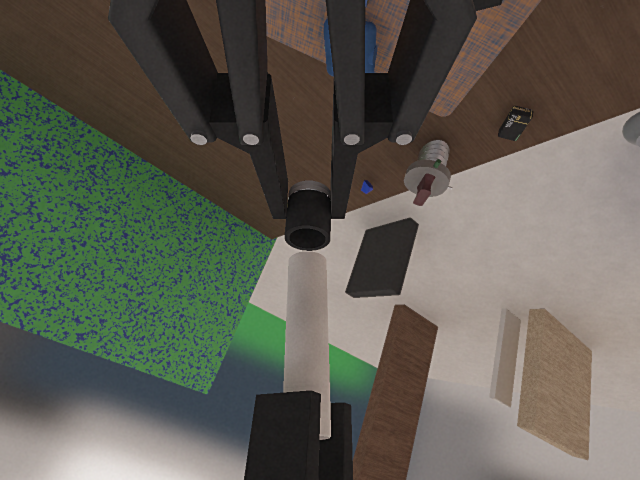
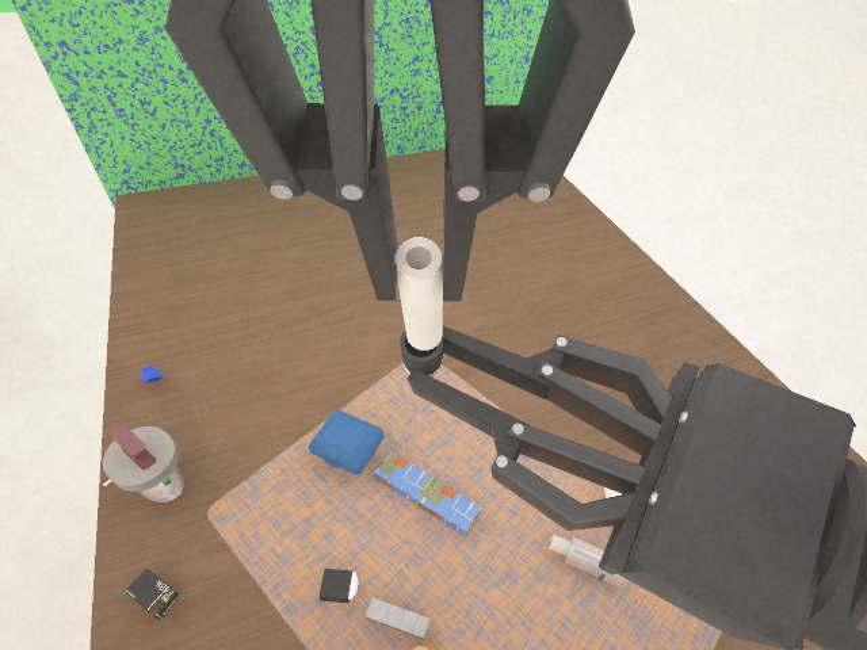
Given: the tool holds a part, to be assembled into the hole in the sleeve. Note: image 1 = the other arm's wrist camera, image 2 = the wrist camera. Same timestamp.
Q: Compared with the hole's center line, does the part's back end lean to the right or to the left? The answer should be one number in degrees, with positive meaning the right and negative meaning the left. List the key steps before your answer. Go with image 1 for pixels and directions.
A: Tip at (307, 261)
30 mm back along its center line: (307, 335)
If it were straight, that would be at (303, 336)
The difference has a component of 3.9 px to the right
At about 2.86 px/mm, that's 3.9 / 2.86 = 1.4 mm
Its back end leans asin(1.4 / 30) = 3° that way, so its tip points to the left
Answer: +3
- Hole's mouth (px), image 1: (307, 238)
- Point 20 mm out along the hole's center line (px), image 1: (304, 282)
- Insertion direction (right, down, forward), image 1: [0.03, -0.85, 0.52]
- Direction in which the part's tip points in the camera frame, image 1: [-0.02, -0.84, 0.54]
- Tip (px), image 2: (424, 333)
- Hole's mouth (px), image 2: (421, 341)
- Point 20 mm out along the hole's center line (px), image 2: (420, 321)
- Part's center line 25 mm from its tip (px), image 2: (422, 308)
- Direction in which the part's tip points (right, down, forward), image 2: [0.00, 0.37, 0.93]
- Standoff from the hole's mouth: 12.1 mm
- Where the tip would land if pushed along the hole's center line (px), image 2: (425, 345)
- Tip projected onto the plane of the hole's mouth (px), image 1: (309, 235)
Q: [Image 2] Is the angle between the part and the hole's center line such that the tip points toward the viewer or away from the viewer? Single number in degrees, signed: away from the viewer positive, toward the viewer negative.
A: +3
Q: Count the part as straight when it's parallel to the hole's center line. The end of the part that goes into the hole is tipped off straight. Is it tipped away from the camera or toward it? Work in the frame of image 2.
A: away
